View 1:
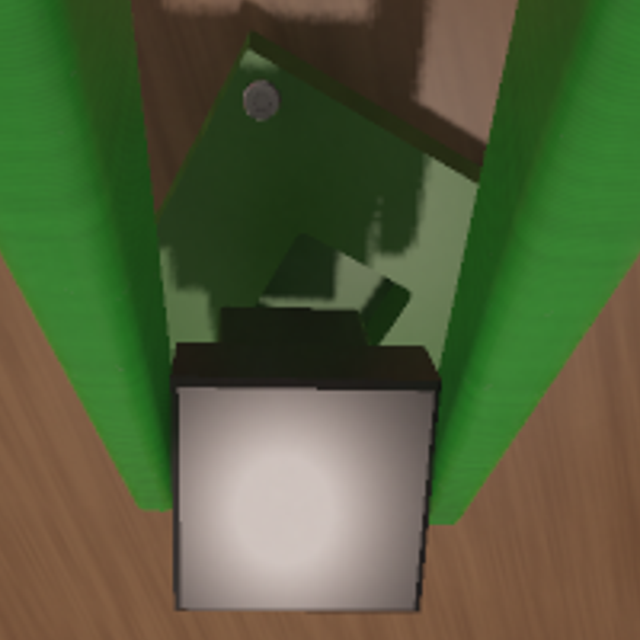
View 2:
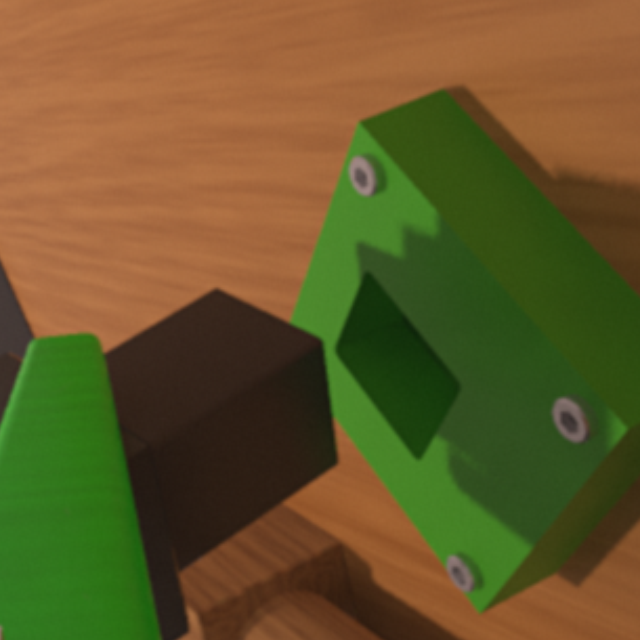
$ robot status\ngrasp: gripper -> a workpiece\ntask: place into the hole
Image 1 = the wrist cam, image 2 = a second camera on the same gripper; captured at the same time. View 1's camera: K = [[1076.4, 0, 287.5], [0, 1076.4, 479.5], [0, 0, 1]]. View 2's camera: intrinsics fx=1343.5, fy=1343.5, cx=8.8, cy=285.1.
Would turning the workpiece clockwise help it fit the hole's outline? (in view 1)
Yes.
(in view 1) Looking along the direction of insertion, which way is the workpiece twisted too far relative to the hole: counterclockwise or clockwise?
counterclockwise
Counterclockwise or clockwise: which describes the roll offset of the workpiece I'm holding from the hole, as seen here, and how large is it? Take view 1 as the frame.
Counterclockwise, 28°.
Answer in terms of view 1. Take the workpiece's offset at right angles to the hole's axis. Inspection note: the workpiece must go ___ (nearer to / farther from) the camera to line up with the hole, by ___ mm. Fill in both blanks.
Nearer to, 1.7 mm
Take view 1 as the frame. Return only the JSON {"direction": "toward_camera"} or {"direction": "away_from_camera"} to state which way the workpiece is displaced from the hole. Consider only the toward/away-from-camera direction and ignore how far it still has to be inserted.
{"direction": "away_from_camera"}
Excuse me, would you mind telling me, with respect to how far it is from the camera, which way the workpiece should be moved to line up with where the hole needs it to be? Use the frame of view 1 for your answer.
Nearer the camera
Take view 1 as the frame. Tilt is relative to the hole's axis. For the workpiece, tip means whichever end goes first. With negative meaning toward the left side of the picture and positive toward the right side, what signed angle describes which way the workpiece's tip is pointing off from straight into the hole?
-3°
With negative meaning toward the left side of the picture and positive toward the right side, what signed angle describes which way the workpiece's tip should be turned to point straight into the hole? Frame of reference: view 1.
+3°
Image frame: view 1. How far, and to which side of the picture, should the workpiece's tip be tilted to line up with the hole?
3° to the right
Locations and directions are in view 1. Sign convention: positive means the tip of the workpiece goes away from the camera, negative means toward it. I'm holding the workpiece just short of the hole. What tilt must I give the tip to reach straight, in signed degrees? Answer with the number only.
-8
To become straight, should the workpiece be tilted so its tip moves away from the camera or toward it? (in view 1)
It should be tilted so its tip moves toward the camera.
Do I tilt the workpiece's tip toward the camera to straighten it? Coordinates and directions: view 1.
Yes.
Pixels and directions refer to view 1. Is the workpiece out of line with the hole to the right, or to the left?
left
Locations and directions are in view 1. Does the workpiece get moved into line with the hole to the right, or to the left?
right
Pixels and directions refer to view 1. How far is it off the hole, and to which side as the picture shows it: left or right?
6.5 mm to the left
